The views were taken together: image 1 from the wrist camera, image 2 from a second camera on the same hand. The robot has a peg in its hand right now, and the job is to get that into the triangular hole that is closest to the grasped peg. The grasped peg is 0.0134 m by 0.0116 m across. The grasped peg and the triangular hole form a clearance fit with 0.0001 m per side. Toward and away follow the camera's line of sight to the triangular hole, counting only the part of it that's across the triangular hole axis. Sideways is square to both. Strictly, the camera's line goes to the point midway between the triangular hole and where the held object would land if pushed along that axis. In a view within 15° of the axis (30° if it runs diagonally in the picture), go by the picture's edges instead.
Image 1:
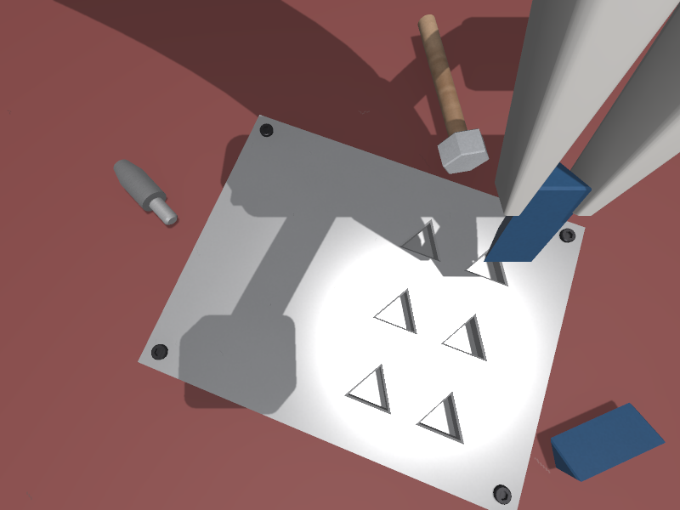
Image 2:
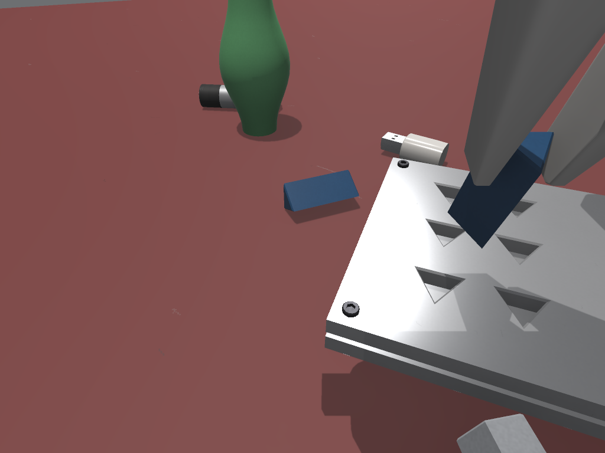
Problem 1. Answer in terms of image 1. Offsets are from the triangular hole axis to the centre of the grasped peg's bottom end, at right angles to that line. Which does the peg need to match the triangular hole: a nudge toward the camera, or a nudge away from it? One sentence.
It needs a nudge away from the camera.
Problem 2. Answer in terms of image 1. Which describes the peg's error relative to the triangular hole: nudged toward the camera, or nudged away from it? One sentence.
It's nudged toward the camera.
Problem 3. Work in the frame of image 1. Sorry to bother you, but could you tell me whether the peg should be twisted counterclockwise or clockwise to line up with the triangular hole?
Clockwise
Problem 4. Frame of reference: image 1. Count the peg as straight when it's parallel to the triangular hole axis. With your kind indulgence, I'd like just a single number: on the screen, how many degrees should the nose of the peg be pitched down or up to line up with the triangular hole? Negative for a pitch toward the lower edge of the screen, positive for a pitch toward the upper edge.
+15°
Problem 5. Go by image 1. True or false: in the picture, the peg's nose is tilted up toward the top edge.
False
